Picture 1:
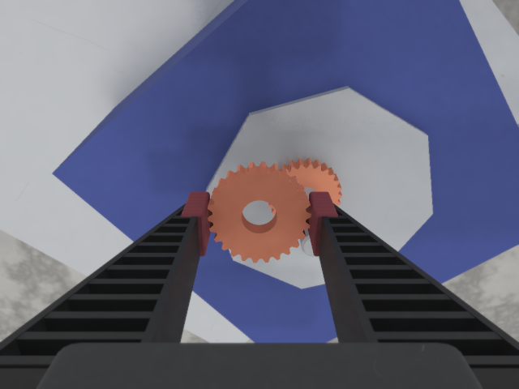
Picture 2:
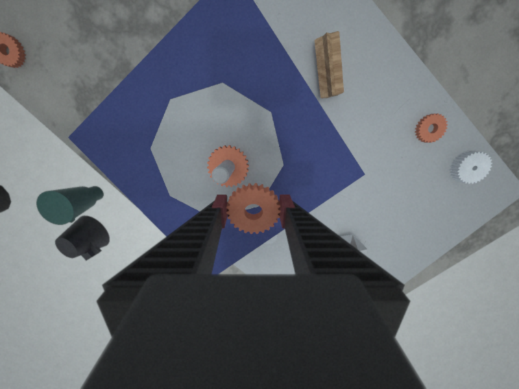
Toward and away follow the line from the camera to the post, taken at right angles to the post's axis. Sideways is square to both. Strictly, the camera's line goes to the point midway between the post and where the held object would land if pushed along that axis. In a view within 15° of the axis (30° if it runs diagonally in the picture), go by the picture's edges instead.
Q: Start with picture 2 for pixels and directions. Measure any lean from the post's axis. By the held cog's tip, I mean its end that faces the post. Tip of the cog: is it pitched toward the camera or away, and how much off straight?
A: Toward, 10°

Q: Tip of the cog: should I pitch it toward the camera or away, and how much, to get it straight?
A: Away, 10°

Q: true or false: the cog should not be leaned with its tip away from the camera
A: false

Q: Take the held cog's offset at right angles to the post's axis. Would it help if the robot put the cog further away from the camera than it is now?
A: No

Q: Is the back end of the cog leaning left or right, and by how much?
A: Right, 4°

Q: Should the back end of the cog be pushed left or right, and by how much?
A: Left, 4°

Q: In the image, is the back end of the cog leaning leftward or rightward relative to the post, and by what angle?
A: Rightward, 4°

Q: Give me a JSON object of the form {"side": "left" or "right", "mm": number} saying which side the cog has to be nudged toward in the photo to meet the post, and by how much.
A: {"side": "left", "mm": 29.2}
